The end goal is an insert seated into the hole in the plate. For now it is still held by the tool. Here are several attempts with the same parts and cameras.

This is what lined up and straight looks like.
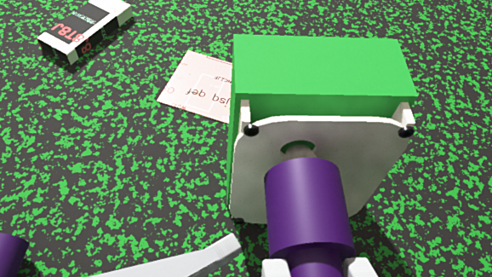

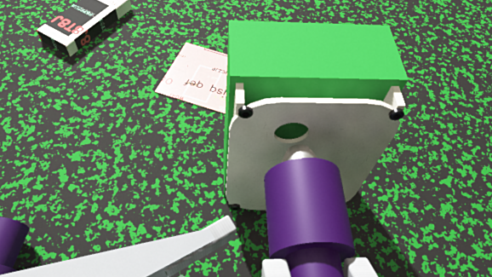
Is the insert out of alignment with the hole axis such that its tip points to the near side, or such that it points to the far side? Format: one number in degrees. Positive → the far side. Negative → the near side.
0
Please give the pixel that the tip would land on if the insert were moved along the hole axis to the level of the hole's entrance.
(295, 134)
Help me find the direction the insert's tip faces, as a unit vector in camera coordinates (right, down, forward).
[-0.04, -0.83, 0.55]
